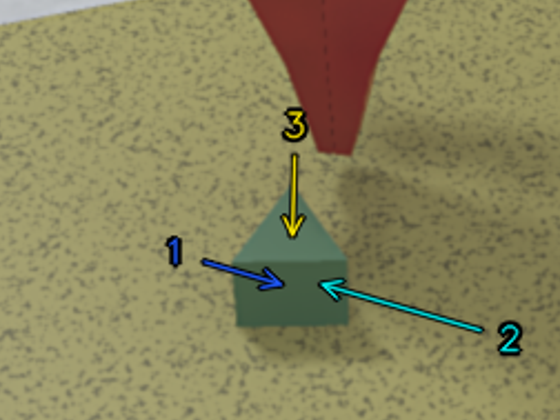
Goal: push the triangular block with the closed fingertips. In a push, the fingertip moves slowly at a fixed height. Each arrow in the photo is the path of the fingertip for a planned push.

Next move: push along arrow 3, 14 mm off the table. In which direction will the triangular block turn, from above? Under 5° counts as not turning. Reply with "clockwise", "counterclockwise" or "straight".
straight

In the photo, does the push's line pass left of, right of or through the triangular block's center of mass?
Through it

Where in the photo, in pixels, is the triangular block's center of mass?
[291, 266]

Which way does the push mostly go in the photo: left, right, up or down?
down
